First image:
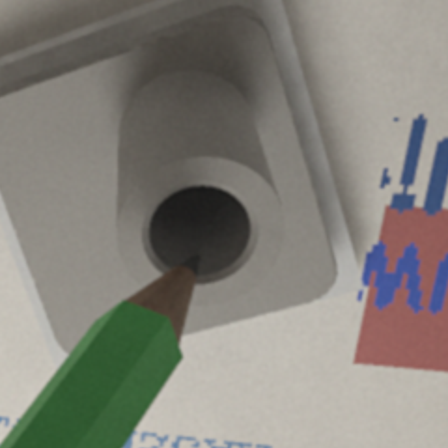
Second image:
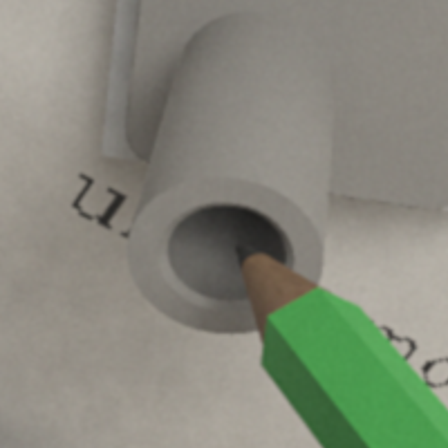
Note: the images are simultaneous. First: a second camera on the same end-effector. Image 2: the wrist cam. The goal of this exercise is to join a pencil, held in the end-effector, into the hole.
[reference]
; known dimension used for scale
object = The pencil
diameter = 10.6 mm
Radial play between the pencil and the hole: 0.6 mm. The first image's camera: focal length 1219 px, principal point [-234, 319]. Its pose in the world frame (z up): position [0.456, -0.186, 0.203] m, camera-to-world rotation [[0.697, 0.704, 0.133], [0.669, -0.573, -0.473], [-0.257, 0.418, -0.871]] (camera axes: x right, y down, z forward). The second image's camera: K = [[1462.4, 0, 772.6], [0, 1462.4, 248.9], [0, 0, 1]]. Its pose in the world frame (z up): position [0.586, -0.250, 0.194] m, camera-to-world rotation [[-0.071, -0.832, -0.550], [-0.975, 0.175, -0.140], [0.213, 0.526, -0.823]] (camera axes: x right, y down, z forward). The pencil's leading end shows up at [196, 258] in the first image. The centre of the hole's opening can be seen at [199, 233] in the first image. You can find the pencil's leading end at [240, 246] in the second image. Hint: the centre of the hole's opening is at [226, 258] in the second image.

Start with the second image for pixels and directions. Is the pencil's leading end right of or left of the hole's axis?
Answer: right
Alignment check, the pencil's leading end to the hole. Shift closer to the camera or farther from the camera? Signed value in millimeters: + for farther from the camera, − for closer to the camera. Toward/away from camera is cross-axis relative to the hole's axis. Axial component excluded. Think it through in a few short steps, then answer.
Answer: The second image: leading end at [240, 246], hole at [226, 258]
The first image: leading end at [196, 258], hole at [199, 233]
Let g be the gap along the axis, d the offset away from the second image's camera, and s the offset to the right in the second image
s ≈ 1.1 mm
In the second image it looks -1.4 mm out along the axis: 0.54 g + 0.84 d - 0.01 s = -1.4
In the first image it looks 2.9 mm out along the axis: 0.36 g - 0.92 d + 0.13 s = 2.9
Solving: g = 1.3 mm, d = -2.5 mm
Answer: +2.5
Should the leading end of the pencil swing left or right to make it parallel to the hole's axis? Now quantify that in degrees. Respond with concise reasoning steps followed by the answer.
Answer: Leading end at [240, 246]
30 mm back along its center line: [367, 405]
If it were straight, that would be at [209, 428]
The difference has a component of 152.5 px right
At about 11.8 px/mm, that's 152.5 / 11.8 = 12.9 mm
Its rear end leans asin(12.9 / 30) = 25° that way, so its leading end points left
Answer: right, 25 degrees
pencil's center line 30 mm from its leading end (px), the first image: [91, 404]
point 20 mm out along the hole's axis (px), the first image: [209, 300]
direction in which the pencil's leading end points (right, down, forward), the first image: [0.58, -0.55, 0.60]
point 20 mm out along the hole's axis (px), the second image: [206, 371]
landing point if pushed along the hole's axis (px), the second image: [241, 240]
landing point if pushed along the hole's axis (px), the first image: [196, 254]
